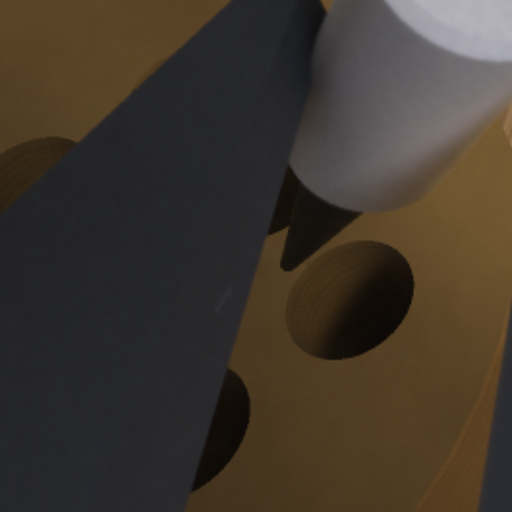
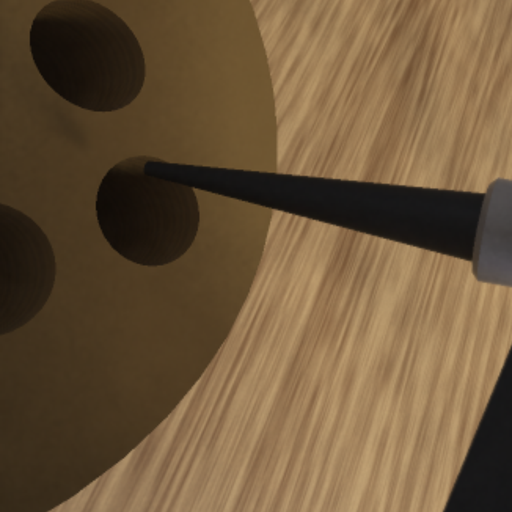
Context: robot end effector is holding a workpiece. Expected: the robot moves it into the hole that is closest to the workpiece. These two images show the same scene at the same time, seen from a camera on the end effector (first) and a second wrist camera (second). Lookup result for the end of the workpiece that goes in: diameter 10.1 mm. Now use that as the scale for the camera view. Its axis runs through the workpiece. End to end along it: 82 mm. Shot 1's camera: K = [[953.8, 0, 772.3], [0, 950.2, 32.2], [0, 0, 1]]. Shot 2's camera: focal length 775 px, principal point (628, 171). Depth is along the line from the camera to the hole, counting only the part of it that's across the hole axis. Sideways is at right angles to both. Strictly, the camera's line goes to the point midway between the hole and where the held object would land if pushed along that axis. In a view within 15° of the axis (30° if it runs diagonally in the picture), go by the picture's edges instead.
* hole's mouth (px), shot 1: (350, 297)
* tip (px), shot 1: (288, 263)
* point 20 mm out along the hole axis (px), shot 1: (292, 233)
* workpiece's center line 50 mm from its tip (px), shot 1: (378, 125)
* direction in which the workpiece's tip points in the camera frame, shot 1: [-0.53, 0.43, 0.73]
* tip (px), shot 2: (147, 168)
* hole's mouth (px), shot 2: (151, 210)
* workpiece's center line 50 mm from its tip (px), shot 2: (501, 231)
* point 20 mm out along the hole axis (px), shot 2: (255, 186)
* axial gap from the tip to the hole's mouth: 6.0 mm
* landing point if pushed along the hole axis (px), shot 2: (117, 175)
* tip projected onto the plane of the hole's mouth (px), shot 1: (305, 281)
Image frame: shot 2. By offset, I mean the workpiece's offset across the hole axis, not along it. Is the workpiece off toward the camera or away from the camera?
toward the camera
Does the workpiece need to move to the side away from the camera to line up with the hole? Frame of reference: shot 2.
Yes
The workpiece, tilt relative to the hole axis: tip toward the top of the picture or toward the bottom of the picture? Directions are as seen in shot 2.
up
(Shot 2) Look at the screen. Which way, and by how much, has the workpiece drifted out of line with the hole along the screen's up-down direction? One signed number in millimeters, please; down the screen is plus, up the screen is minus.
-6.0 mm
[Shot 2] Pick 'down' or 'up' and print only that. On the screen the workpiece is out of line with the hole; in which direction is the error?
up
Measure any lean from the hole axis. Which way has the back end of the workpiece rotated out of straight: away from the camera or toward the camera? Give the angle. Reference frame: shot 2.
Away from the camera, 21°
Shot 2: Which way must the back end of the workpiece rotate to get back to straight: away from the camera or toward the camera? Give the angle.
Toward the camera, 21°
